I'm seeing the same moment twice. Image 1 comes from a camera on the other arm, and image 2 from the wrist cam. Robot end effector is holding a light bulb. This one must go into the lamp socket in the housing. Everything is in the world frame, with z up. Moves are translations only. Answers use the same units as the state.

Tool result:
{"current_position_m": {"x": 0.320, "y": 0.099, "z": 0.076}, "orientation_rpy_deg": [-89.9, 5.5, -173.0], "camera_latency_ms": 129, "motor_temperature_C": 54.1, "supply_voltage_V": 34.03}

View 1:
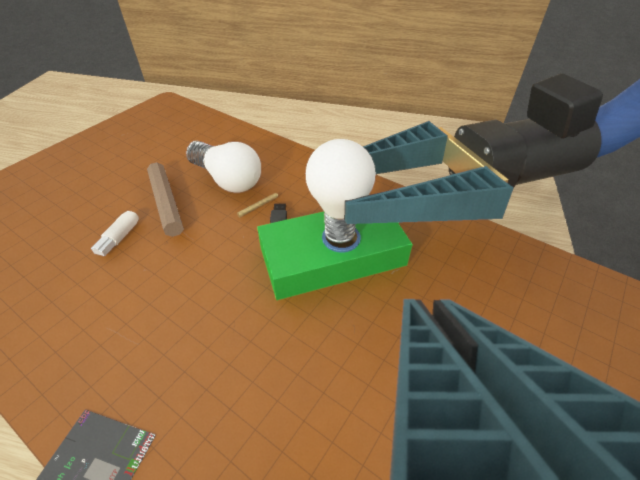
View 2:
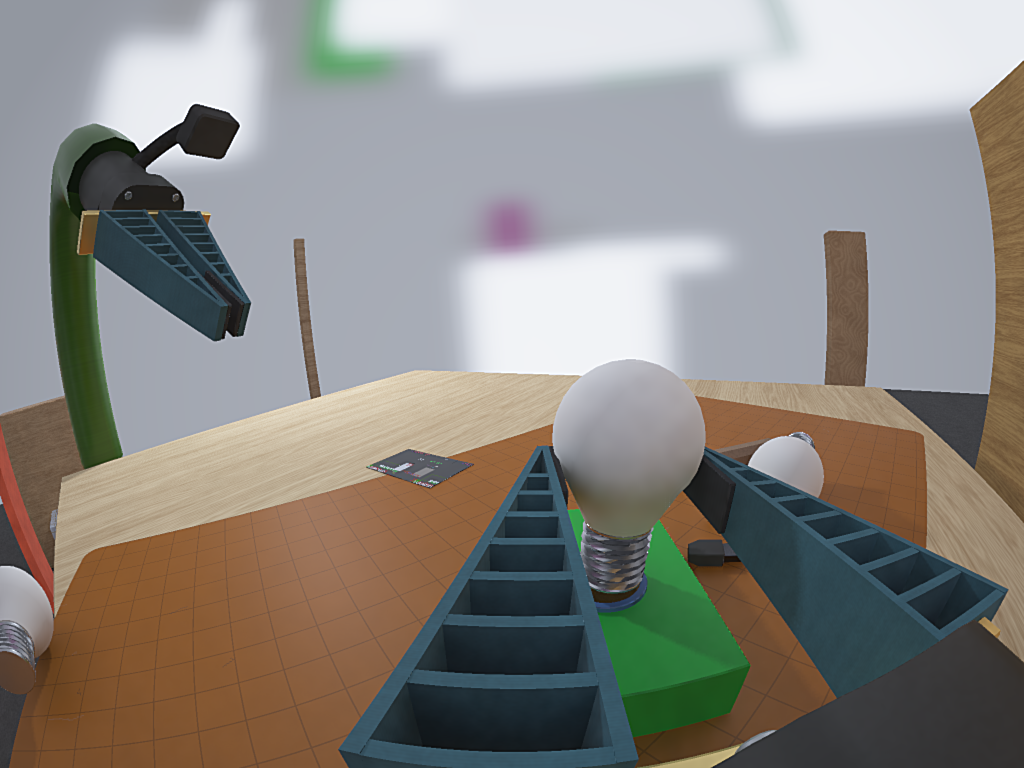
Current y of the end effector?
0.099 m
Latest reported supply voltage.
34.03 V
